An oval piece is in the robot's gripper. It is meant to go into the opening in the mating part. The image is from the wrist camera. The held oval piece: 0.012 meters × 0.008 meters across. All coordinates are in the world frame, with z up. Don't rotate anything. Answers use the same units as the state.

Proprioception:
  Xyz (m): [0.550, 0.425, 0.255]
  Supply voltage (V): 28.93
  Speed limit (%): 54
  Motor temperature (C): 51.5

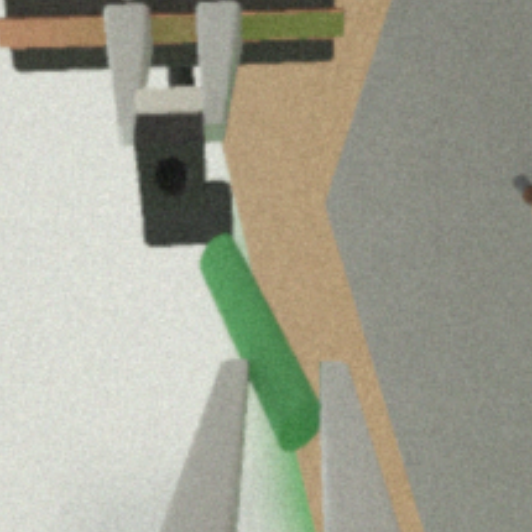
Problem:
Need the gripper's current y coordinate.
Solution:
0.425
